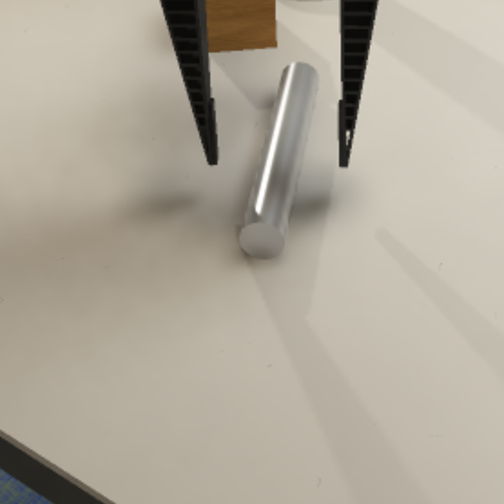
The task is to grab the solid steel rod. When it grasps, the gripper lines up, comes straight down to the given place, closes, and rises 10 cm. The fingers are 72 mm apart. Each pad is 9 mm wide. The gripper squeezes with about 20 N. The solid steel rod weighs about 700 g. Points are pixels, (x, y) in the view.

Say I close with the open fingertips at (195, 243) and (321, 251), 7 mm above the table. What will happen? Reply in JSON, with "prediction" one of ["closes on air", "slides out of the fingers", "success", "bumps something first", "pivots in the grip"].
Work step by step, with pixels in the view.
Way in: clear.
The fingers overlap it by 19 mm from their tips.
Width at the pads: 25 mm
Once gripped, the pads press on it head-on.
Weight: about 700 g
Center of mass: (282, 152), 87 mm horizontally from the middle of where it's gripped
That's more twist than the pads can resist.
Answer: {"prediction": "pivots in the grip"}
